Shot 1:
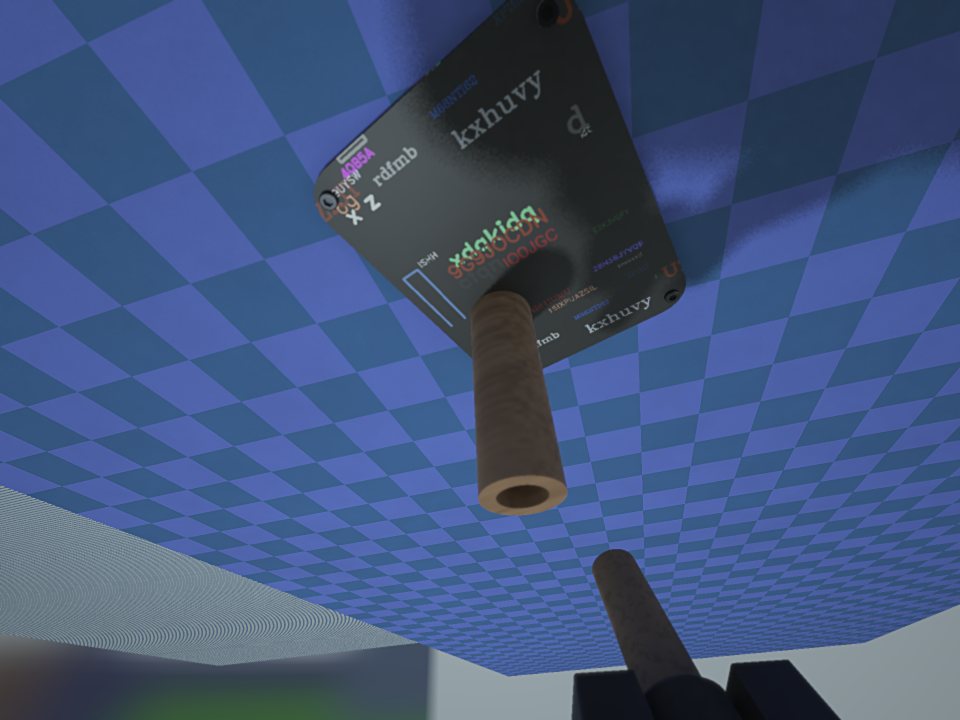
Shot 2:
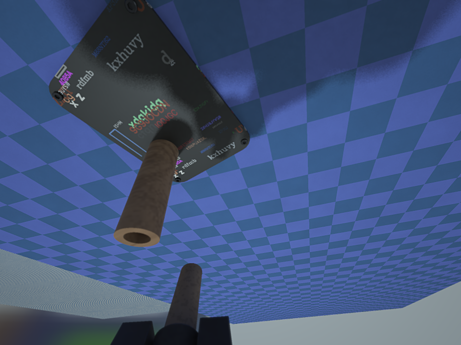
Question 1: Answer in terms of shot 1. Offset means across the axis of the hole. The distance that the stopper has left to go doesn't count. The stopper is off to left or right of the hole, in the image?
Right
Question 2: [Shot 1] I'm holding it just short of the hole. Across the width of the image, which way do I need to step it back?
To the left.
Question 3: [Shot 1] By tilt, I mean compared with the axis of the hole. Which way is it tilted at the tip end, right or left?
left
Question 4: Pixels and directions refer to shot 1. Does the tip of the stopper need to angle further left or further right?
Further right
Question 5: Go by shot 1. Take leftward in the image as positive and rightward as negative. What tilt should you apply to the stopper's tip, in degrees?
-7°
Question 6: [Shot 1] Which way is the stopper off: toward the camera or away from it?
Away from the camera, 25 mm.
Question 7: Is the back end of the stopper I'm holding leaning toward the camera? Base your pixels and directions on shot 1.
Yes.
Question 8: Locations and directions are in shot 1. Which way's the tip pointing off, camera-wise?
Away from the camera.
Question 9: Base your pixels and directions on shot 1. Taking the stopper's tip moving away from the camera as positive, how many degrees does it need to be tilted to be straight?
-29°
